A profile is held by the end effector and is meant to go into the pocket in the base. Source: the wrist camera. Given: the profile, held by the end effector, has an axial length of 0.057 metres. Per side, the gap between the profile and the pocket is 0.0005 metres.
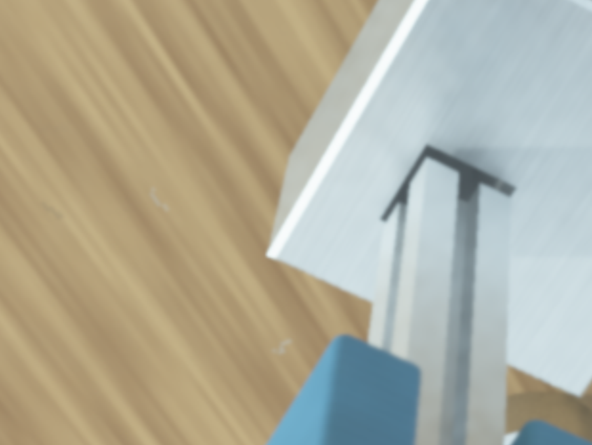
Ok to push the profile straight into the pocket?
Yes. It's lined up and straight, so guide it straight in.
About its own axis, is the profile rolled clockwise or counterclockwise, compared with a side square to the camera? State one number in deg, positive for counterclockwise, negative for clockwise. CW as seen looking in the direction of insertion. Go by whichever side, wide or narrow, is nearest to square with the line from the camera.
-24
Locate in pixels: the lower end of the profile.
(447,213)
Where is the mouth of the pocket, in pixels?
(447,203)
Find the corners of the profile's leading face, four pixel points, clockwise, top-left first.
(427,157), (511,198), (466,266), (383,227)
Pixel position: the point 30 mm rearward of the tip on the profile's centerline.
(432,389)
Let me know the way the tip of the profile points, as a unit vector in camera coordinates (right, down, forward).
[0.02, -0.57, 0.82]
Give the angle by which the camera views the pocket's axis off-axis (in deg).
33 degrees
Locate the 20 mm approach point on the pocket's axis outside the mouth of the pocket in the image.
(438,313)
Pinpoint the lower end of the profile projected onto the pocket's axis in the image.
(447,213)
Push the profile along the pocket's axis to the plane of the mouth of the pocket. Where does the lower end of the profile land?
(447,203)
